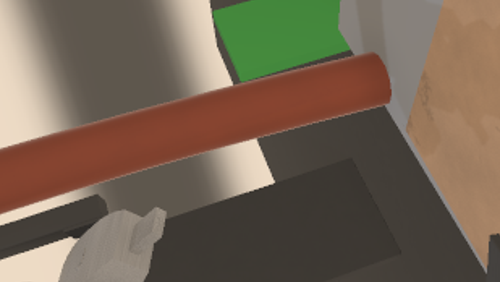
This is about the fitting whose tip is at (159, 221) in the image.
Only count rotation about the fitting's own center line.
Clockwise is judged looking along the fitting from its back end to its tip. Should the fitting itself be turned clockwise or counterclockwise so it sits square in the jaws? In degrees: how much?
Clockwise, 26°

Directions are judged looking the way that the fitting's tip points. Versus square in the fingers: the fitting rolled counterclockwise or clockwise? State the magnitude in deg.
Counterclockwise, 26°

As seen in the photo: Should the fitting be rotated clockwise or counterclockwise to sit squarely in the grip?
Counterclockwise
